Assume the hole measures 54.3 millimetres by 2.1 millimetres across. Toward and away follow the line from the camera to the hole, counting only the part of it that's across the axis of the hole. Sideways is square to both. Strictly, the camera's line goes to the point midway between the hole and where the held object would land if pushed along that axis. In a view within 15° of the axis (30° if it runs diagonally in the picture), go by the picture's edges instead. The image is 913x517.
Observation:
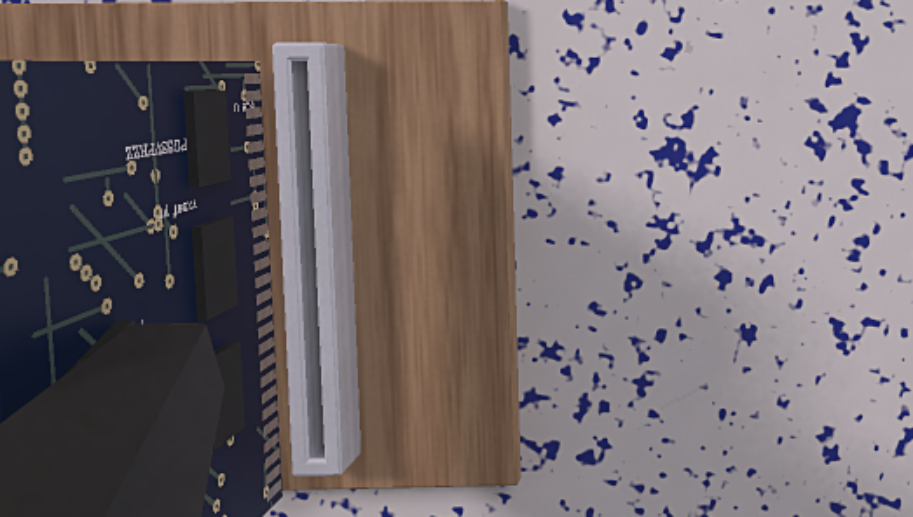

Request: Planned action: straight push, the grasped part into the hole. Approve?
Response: Yes. It's lined up and straight, so slide it straight in.
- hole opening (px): [306, 263]
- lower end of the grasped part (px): [265, 283]
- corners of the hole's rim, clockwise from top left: [289, 62], [305, 62], [323, 458], [307, 458]
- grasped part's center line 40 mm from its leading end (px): [19, 403]
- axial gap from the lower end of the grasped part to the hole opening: 11.5 mm
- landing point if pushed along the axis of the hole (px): [306, 263]
